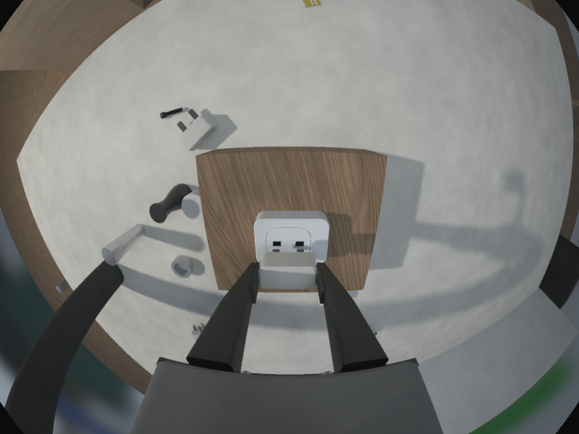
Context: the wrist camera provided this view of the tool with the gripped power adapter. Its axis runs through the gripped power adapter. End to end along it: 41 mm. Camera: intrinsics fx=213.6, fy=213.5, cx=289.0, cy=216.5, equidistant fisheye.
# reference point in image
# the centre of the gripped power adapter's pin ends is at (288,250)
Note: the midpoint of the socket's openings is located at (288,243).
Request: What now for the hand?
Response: It's lined up and straight, so slide it straight in.

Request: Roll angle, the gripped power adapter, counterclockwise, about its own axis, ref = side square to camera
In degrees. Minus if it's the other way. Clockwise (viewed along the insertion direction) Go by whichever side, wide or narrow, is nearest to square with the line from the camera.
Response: 1

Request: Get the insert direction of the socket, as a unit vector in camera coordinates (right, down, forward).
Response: [0.00, -0.39, 0.92]

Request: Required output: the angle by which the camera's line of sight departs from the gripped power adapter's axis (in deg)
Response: 32

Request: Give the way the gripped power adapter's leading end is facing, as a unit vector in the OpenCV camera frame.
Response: [0.00, -0.40, 0.92]

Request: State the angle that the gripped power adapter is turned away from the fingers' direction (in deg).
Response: 1

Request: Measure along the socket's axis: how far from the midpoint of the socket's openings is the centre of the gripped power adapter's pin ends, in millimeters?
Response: 12.7 mm

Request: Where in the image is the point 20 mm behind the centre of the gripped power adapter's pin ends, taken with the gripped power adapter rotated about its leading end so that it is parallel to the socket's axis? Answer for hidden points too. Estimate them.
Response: (288,263)

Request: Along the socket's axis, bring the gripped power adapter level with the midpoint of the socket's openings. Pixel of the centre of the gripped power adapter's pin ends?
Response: (288,243)
